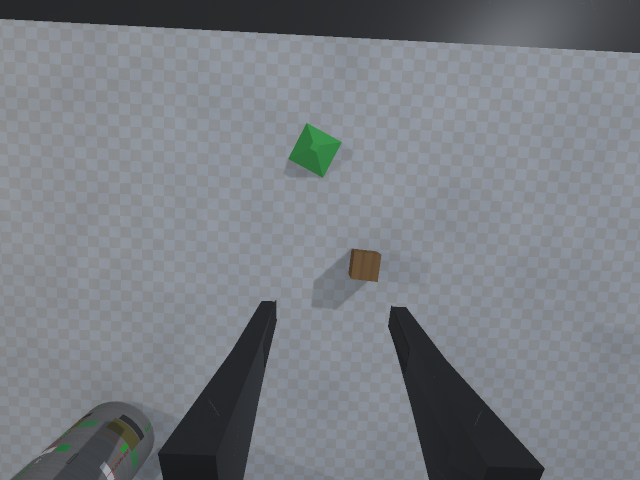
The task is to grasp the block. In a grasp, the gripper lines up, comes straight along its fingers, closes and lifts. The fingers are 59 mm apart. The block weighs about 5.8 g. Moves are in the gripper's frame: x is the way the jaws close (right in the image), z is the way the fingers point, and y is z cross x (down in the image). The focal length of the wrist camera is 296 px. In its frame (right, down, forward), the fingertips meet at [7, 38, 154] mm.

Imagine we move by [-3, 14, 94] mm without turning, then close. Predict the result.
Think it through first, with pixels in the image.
Open fingertips: [290, 261] and [360, 264]
Their height above the table: 7 mm
Way in: a finger hits the block at [362, 279].
Answer: A finger hits the block on the way in.
